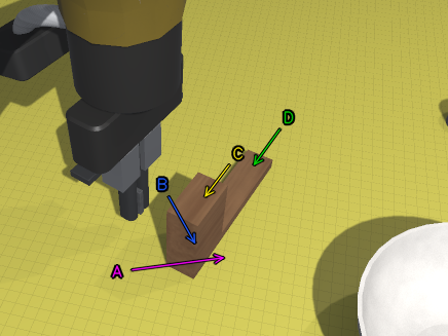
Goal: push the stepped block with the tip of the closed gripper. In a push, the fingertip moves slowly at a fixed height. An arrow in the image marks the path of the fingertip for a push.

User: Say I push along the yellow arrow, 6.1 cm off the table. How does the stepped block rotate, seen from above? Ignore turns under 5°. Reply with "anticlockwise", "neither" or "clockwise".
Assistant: neither
